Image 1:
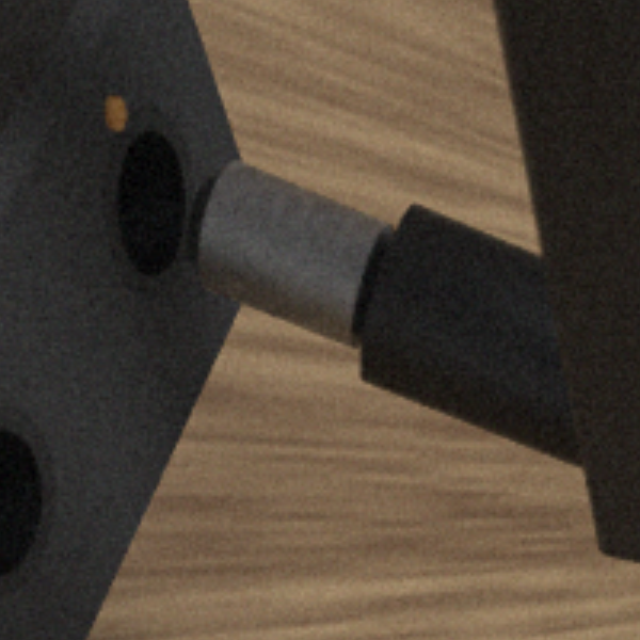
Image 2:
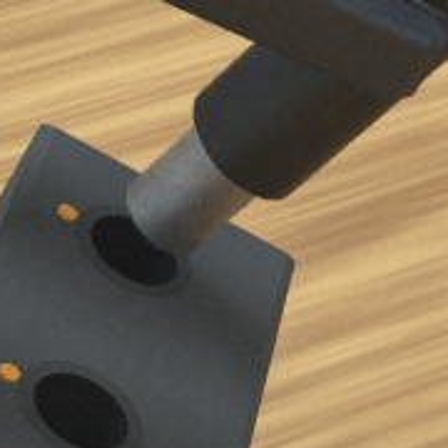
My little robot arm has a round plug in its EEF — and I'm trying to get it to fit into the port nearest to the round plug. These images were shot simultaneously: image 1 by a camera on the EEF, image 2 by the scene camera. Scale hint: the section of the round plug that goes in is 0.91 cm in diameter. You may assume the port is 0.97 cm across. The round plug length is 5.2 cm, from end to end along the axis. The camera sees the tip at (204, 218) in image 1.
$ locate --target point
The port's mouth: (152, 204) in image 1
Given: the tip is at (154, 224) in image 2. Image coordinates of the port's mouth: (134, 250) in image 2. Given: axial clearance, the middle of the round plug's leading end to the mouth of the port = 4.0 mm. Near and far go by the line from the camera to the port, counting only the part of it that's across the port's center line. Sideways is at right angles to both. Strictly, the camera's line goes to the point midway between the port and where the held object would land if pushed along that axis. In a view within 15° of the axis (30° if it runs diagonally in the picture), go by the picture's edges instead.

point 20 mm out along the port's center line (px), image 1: (415, 262)
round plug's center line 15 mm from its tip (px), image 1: (403, 300)
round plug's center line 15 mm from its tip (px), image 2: (251, 137)
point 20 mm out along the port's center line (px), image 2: (225, 106)
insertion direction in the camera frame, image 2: [-0.49, 0.60, 0.63]
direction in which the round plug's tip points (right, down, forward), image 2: [-0.67, 0.47, 0.58]
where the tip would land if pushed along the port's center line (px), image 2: (136, 251)
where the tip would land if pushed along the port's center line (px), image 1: (153, 207)

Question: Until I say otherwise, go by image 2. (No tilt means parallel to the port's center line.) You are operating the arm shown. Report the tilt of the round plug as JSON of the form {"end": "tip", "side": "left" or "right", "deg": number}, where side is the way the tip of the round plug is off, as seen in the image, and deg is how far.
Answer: {"end": "tip", "side": "left", "deg": 13}

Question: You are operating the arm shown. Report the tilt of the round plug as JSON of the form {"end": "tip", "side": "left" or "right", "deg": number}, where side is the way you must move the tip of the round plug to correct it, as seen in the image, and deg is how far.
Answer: {"end": "tip", "side": "right", "deg": 13}

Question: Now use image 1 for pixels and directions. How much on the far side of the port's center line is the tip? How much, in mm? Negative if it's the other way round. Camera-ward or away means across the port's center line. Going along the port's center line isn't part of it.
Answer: 0.2

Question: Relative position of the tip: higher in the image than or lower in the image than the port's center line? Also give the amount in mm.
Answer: 0.1 mm lower
